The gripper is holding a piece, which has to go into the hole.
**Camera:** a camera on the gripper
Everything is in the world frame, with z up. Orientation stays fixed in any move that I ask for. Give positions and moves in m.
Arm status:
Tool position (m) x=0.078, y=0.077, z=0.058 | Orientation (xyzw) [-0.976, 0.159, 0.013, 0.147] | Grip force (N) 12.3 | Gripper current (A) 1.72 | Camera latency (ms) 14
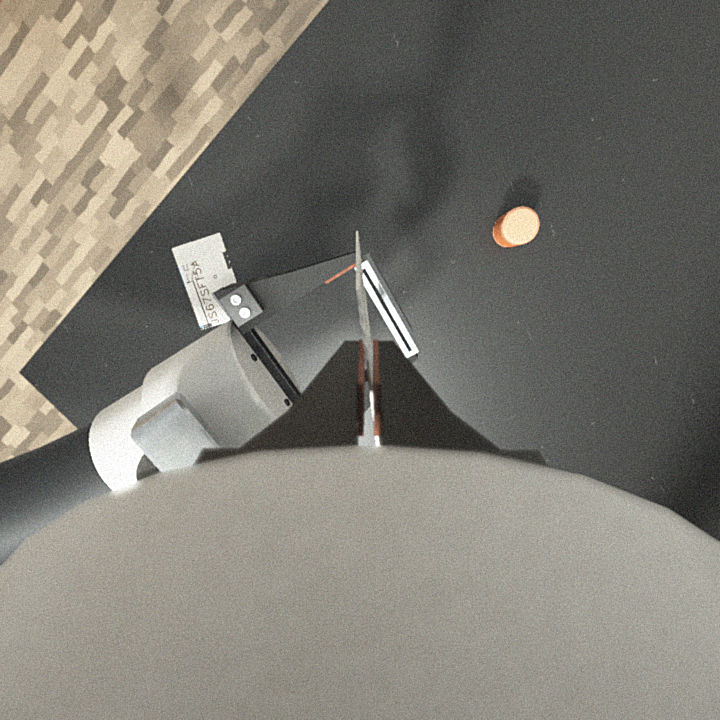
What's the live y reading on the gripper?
0.077
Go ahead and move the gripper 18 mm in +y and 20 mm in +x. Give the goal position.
x=0.098, y=0.095, z=0.058
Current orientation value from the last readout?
[-0.976, 0.159, 0.013, 0.147]
